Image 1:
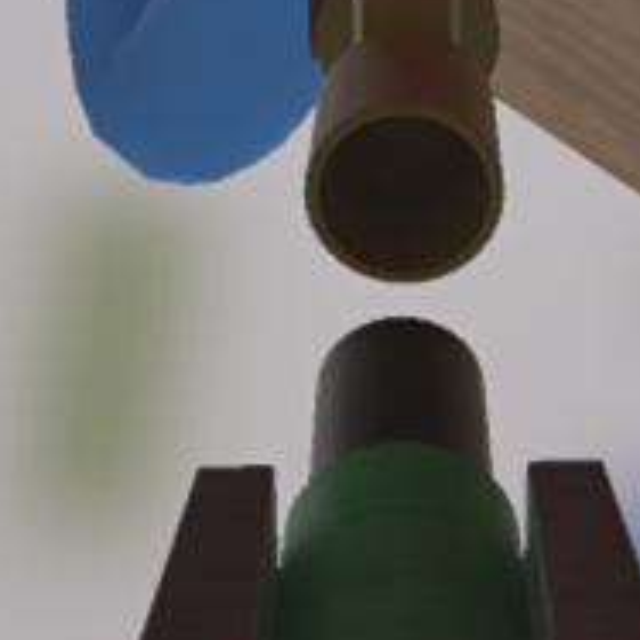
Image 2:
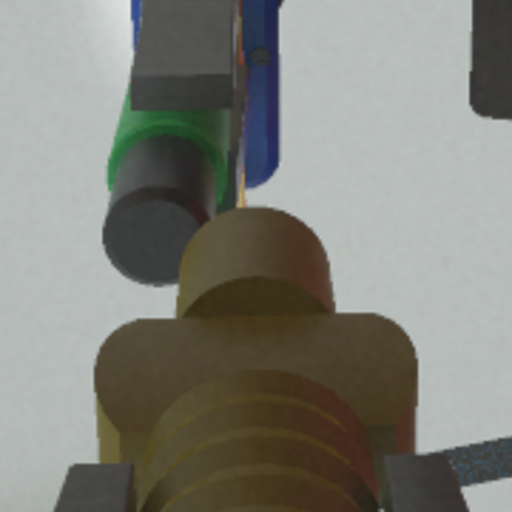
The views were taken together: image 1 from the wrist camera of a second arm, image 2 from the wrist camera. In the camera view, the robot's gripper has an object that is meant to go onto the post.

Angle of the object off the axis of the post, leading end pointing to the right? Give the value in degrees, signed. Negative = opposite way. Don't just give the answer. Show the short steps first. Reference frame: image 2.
Leading end at [255, 274]
50 mm back along its center line: [259, 487]
If it were straight, that would be at [258, 494]
The difference has a component of 0.1 px to the left
At about 9.57 px/mm, that's 0.1 / 9.57 = 0.0 mm
Its back end leans asin(0.0 / 50) = 0° that way
Answer: 0

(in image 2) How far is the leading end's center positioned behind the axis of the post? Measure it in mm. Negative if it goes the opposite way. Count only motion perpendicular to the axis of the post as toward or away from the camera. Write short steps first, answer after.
Image 2: leading end at [255, 274], post at [157, 241]
Image 1: leading end at [404, 195], post at [400, 382]
Let g be the gap along the axis, d the offset away from image 2's camera, and s the offset to the right in image 2
s ≈ 14.4 mm
In image 2 it looks 2.8 mm out along the axis: 0.44 g + 0.9 d - 0.08 s = 2.8
In image 1 it looks 19.0 mm out along the axis: 0.53 g - 0.07 d + 0.84 s = 19.0
Solving: g = 12.8 mm, d = -1.9 mm
Answer: -1.9

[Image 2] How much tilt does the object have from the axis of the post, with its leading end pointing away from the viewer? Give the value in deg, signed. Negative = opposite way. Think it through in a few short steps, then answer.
Leading end at [255, 274]
50 mm back along its center line: [259, 487]
If it were straight, that would be at [258, 494]
The difference has a component of 7.2 px toward the viewer
At about 8.13 px/mm, that's 7.2 / 8.13 = 0.9 mm
Its back end leans asin(0.9 / 50) = 1° that way, so its leading end points away from the viewer
Answer: 1

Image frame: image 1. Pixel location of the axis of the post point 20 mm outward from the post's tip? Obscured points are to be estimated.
[399, 284]

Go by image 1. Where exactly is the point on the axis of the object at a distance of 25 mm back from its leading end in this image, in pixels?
[406, 104]

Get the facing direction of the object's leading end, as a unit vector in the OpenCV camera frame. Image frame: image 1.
[0.02, 0.32, -0.95]

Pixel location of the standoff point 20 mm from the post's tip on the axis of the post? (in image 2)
[148, 306]

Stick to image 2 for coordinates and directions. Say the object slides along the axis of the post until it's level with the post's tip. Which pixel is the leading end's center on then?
[254, 236]

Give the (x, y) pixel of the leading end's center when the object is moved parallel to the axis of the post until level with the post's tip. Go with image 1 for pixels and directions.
[405, 251]

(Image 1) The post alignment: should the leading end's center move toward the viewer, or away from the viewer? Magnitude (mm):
14.5 mm away

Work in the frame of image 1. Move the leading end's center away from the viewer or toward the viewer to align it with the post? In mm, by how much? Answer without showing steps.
14.5 mm away
